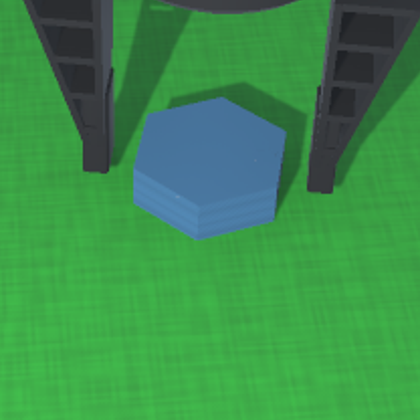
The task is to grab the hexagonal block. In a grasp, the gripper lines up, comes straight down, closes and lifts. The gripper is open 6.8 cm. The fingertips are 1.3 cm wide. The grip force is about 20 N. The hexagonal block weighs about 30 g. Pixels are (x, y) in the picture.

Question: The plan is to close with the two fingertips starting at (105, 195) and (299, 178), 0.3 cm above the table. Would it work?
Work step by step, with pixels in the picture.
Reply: Way in: clear.
The fingers overlap it by 1.3 cm from their tips.
Width at the pads: 5.2 cm
Once gripped, the pads press on it about 10° from head-on.
Weight: about 30 g
Center of mass: (209, 167), 0.5 cm horizontally from the middle of where it's gripped
The pads can hold that.
Answer: Yes.
